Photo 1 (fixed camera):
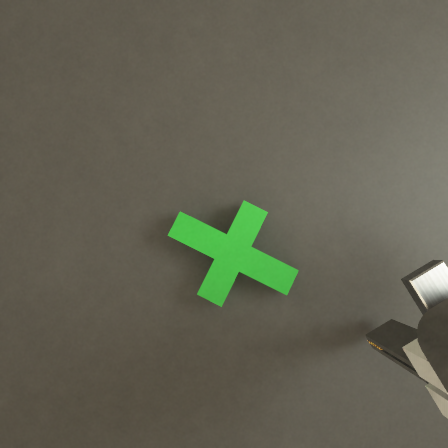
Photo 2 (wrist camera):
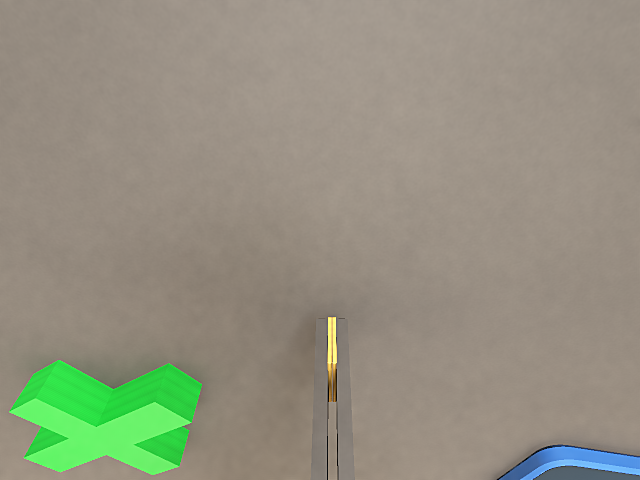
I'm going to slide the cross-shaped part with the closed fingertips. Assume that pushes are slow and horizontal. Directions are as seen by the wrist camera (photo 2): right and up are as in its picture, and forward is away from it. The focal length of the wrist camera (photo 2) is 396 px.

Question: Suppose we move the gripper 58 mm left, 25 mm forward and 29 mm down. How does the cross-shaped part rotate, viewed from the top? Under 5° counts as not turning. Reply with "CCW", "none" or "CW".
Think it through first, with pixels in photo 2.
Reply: The push goes from [331, 337] to [162, 404].
In photo 2, it goes mostly left.
The center of mass is at [109, 422].
The push's line passes through the center of mass.
Pushing left, through the center of mass, slides it with almost no turn.
Answer: none
